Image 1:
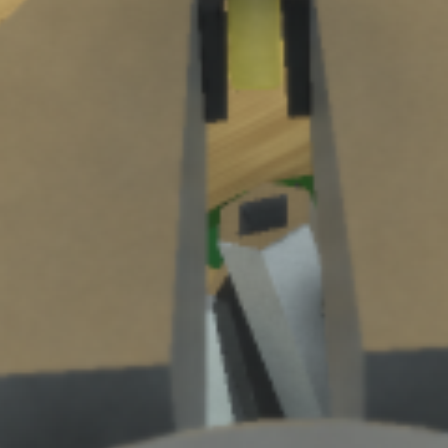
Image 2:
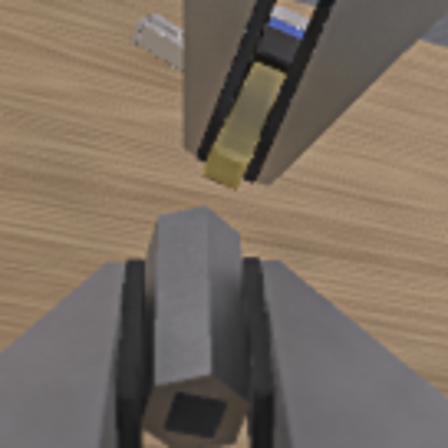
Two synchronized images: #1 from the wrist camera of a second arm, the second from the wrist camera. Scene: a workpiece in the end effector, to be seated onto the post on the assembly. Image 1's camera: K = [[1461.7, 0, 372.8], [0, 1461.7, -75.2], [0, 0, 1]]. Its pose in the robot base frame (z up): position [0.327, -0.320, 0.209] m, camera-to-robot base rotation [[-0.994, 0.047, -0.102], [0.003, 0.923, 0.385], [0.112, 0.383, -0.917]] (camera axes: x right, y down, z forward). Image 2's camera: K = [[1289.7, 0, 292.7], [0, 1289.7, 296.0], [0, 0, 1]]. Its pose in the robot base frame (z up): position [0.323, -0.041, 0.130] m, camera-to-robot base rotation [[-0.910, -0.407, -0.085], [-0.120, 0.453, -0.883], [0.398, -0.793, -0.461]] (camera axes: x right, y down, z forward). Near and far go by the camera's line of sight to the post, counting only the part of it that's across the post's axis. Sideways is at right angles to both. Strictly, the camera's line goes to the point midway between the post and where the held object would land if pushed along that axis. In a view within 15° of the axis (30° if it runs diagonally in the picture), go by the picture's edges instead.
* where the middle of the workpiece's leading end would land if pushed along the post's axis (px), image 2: (219, 185)
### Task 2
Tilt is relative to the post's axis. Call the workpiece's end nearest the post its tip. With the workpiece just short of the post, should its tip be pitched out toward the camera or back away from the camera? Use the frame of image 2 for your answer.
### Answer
Back away from the camera
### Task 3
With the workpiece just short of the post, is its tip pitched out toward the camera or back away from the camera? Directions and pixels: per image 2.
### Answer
Out toward the camera
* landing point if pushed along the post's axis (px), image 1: (257, 69)
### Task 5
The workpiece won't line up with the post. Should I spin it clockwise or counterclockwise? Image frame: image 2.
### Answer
Spin it 4° clockwise.
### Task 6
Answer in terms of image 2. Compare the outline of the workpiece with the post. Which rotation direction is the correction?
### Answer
Clockwise
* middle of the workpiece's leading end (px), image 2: (192, 243)
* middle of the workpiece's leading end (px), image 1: (263, 215)
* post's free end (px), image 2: (224, 169)
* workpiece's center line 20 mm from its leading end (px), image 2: (194, 329)
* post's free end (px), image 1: (256, 80)
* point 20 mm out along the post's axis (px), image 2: (201, 220)
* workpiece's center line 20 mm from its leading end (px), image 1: (301, 321)
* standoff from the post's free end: 22 mm
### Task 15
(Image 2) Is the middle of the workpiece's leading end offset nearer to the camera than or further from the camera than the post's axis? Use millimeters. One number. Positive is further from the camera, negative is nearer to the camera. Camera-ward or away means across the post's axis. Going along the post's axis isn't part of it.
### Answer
+3
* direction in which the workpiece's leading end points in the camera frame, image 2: [-0.07, -0.61, 0.79]
